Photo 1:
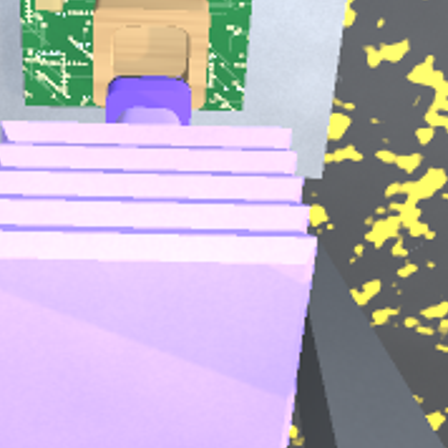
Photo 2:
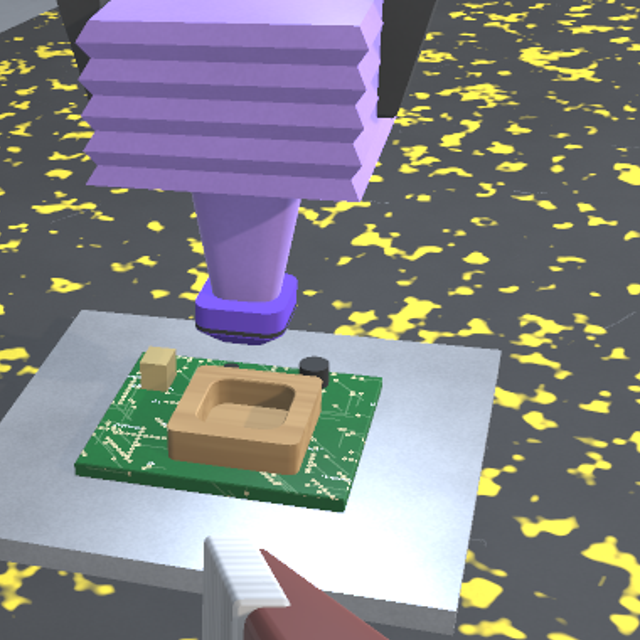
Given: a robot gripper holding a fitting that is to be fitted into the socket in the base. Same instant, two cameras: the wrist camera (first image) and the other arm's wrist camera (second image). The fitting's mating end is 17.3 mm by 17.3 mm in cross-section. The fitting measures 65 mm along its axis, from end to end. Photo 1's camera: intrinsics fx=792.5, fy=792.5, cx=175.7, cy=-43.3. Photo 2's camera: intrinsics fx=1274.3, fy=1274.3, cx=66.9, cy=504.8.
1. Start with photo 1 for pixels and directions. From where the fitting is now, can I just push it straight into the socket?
Yes. It's lined up and straight, so slide it straight in.
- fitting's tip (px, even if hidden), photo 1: (148, 100)
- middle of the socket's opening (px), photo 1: (150, 60)
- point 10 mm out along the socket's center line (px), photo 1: (149, 84)
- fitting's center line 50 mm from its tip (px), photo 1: (142, 283)
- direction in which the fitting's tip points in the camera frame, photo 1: [-0.01, -0.41, 0.91]
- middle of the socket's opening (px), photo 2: (246, 402)
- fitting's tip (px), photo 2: (246, 332)
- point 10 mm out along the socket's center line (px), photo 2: (246, 360)
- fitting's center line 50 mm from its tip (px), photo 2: (247, 77)
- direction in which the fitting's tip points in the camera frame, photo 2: [0.08, 0.81, 0.58]
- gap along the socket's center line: 16.2 mm
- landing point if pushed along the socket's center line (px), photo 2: (245, 403)
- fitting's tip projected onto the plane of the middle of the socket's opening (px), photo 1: (150, 60)

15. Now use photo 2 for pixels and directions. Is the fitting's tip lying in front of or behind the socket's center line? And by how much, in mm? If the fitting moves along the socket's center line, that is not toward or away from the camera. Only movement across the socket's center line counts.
in front, 0.1 mm
